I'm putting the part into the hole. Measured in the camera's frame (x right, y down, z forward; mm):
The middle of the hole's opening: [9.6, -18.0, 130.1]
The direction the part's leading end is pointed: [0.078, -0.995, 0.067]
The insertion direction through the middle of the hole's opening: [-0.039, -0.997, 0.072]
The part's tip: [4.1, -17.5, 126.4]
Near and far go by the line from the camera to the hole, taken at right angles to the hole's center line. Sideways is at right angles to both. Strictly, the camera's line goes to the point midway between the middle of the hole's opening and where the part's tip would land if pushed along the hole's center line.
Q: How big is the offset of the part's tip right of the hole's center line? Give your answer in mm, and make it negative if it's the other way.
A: -5.3
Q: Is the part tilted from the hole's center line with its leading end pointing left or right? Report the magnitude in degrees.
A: 7° right
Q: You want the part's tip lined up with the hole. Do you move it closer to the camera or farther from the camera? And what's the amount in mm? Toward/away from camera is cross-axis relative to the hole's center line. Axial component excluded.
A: 4.0 mm farther
